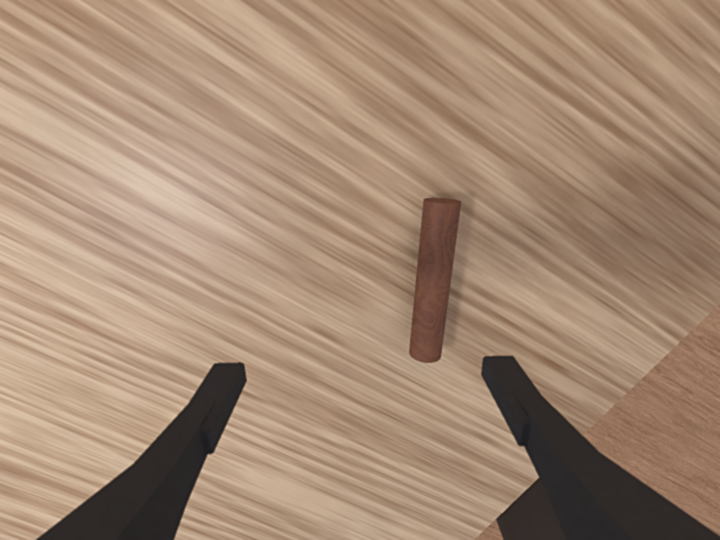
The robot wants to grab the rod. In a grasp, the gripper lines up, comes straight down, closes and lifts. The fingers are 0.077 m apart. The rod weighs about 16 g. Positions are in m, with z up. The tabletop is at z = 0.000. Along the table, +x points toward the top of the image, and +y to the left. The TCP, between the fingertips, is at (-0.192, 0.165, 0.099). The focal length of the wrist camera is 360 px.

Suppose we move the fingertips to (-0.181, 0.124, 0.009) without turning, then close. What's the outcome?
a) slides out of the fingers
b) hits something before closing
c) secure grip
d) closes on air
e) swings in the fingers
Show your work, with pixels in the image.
Open fingertips: (365, 257) and (504, 254)
Their height above the table: 0.009 m
Way in: clear.
The fingers overlap it by 0.011 m from their tips.
Width at the pads: 0.019 m
Once gripped, the pads press on it head-on.
Weight: about 16 g
Center of mass: (432, 283), 0.016 m horizontally from the middle of where it's gripped
The pads can hold that.
Answer: c
